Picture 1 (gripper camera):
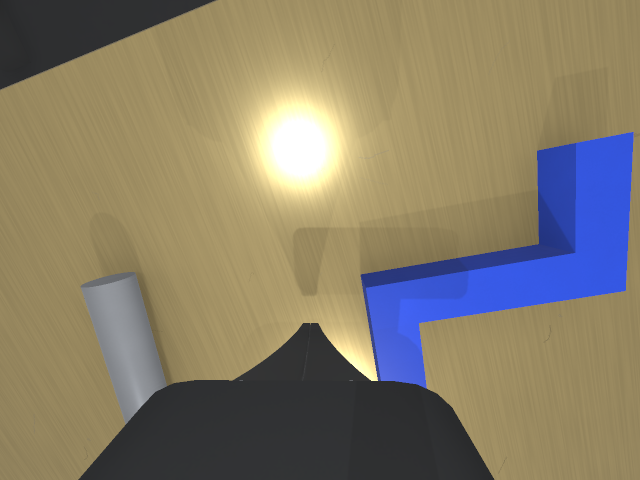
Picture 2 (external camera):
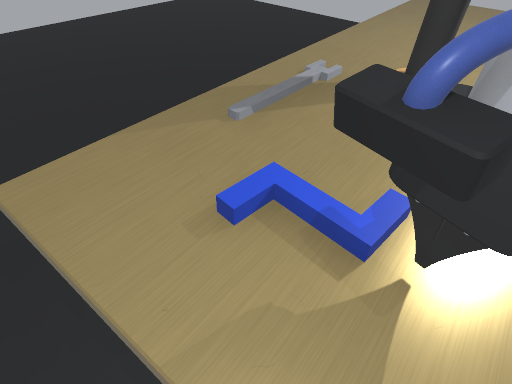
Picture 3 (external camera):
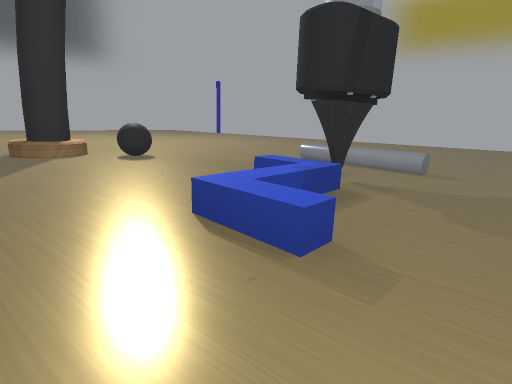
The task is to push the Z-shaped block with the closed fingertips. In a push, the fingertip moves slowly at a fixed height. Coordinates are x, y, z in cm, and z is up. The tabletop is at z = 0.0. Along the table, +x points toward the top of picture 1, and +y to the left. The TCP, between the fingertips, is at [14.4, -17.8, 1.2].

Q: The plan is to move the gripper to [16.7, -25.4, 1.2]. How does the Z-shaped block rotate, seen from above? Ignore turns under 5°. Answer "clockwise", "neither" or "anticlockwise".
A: neither
